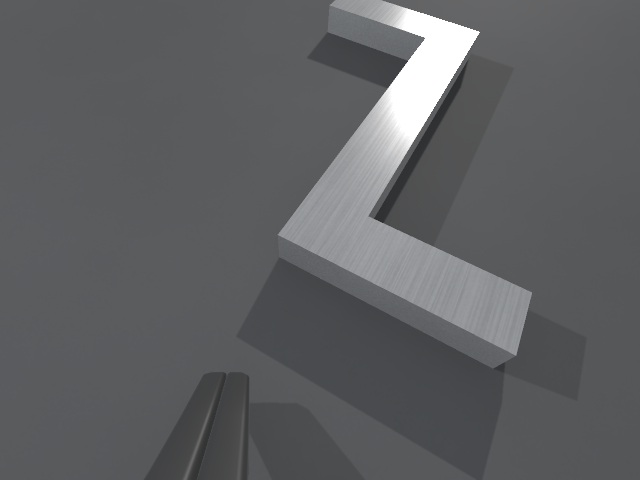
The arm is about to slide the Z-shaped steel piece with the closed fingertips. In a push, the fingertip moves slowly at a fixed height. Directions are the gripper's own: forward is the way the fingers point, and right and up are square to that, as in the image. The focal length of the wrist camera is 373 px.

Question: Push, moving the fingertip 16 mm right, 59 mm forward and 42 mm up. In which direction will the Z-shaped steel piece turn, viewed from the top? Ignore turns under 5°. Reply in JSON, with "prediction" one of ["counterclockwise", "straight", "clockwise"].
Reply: {"prediction": "clockwise"}
